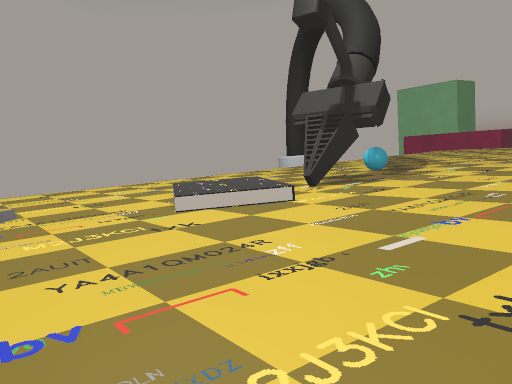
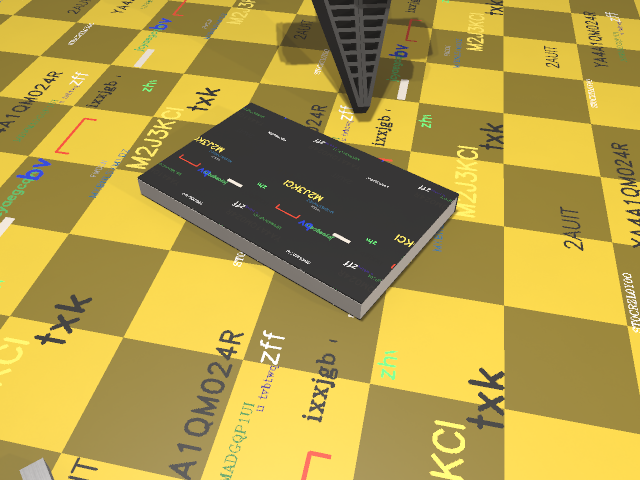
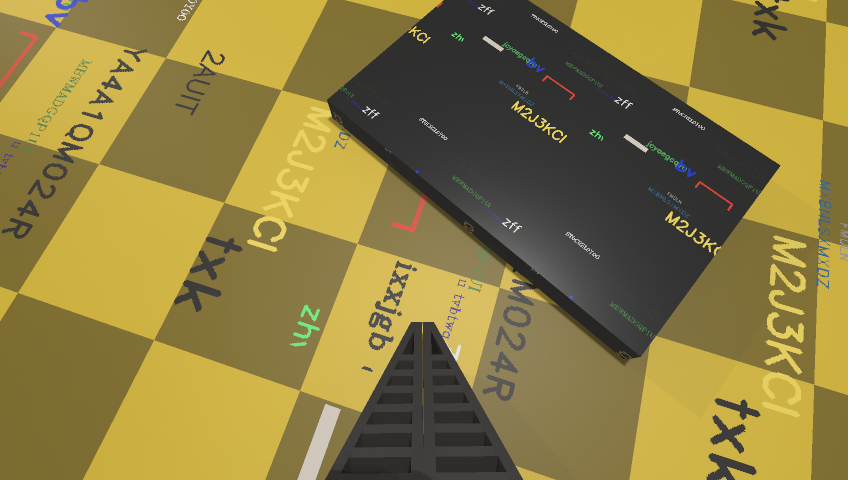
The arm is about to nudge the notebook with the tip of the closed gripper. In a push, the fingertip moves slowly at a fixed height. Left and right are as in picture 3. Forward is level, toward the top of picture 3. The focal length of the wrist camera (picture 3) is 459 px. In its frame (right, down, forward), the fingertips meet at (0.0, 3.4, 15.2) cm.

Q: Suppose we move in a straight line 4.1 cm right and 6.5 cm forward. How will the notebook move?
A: It slides along with almost no turn.
